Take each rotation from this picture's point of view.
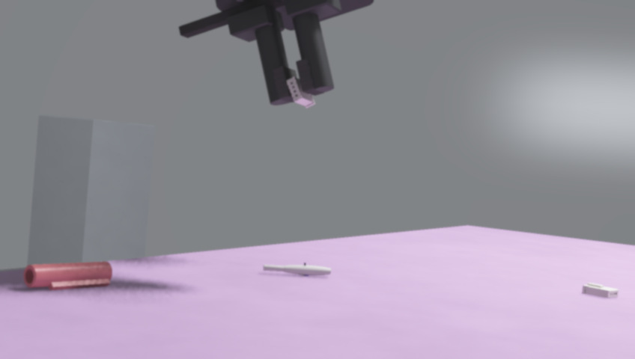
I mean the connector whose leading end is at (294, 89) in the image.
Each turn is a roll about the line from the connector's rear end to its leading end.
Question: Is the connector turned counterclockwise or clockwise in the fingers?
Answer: Counterclockwise
